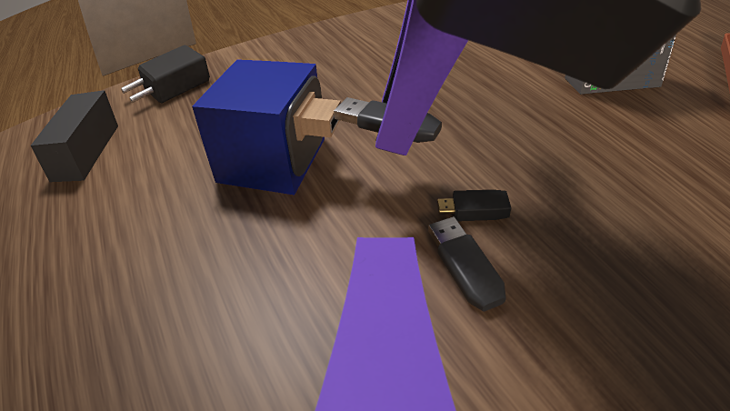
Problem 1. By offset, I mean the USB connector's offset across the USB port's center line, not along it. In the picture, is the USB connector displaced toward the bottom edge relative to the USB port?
No
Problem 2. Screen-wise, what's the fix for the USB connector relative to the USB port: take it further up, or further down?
Take it further down on the screen.
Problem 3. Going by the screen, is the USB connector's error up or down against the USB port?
The error is up on the screen.
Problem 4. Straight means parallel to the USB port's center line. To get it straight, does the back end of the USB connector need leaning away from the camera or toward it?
Away from the camera
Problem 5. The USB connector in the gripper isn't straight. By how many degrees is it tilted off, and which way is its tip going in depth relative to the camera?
9.9°, tip away from the camera
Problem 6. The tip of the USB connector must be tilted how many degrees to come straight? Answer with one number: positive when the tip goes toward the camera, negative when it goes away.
+9.9°
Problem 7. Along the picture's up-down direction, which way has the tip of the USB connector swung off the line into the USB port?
Upward
